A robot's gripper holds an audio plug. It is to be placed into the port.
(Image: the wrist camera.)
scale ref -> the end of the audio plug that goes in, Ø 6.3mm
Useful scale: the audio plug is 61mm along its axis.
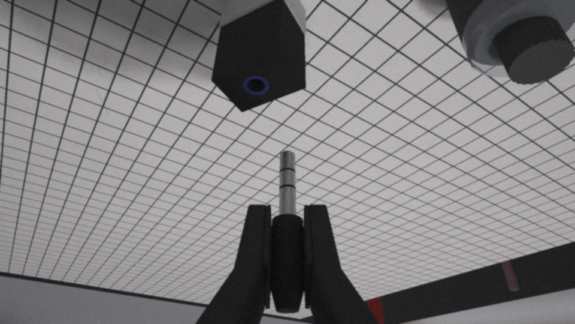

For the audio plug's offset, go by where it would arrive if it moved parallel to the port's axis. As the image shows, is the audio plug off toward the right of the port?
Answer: Yes

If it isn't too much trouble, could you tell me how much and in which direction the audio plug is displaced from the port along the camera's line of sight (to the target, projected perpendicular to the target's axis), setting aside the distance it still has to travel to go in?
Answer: 24 mm away from the camera

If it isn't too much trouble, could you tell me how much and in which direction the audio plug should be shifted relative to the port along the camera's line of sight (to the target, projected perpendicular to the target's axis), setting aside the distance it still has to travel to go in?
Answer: 24 mm toward the camera
